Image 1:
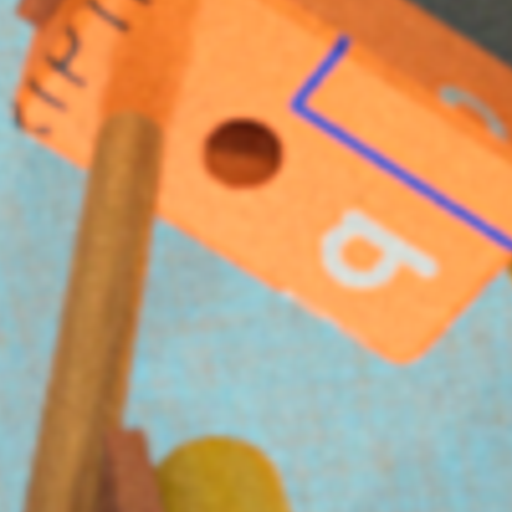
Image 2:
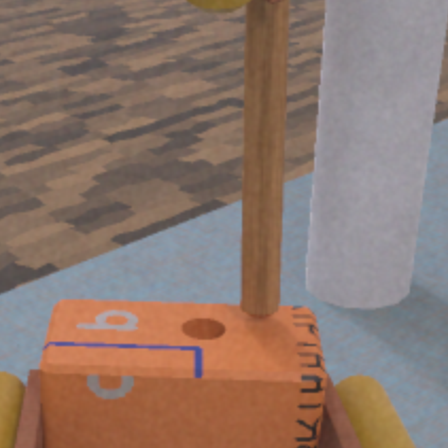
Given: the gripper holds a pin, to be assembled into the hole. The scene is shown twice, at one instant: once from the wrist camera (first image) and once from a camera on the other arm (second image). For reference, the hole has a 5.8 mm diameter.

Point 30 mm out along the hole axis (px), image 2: [215, 100]
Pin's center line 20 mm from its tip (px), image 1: [101, 308]
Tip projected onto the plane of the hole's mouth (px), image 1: [133, 128]
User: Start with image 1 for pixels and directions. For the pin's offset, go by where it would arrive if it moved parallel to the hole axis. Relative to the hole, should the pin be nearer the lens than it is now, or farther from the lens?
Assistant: Farther
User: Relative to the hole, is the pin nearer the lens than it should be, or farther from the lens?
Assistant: Nearer
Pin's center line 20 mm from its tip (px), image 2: [263, 162]
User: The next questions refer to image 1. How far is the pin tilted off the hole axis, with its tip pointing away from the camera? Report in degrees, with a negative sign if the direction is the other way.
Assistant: -5
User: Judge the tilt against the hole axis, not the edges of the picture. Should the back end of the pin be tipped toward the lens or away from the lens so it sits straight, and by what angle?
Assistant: Toward the lens, 5°
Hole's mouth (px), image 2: [203, 328]
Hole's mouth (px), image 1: [242, 154]
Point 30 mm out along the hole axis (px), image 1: [216, 388]
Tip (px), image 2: [259, 312]
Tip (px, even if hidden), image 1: [131, 136]
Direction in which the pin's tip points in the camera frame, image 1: [0.16, -0.64, 0.75]
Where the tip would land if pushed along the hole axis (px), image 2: [259, 320]
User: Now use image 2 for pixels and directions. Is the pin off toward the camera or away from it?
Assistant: away
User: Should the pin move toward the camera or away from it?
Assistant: toward
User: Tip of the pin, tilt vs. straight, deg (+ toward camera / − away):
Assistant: 5°
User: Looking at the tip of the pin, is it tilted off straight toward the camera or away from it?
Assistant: Toward
